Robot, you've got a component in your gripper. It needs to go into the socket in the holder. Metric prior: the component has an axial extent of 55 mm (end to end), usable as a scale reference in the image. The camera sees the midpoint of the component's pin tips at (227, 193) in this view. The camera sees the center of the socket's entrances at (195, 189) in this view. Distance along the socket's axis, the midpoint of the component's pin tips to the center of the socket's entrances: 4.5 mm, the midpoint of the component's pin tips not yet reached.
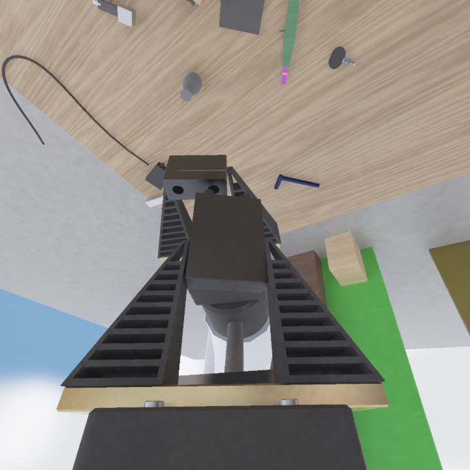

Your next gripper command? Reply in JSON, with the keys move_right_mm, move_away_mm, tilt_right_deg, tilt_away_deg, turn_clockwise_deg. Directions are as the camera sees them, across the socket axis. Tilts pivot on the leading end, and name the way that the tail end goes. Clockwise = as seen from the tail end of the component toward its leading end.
{"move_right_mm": -17.9, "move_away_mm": 3.2, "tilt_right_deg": 0, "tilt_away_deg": -3, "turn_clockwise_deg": -9}
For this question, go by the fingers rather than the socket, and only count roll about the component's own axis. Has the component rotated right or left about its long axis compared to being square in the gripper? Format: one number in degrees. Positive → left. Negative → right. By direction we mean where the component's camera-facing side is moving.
-9
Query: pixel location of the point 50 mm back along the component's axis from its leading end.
(226, 275)
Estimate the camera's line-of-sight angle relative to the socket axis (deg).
41°
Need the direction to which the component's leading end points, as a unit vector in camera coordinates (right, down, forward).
[-0.01, -0.81, 0.58]
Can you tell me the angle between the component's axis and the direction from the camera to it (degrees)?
45°
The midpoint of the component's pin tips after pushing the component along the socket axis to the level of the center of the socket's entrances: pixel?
(227, 188)
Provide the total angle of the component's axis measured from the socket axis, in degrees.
3°
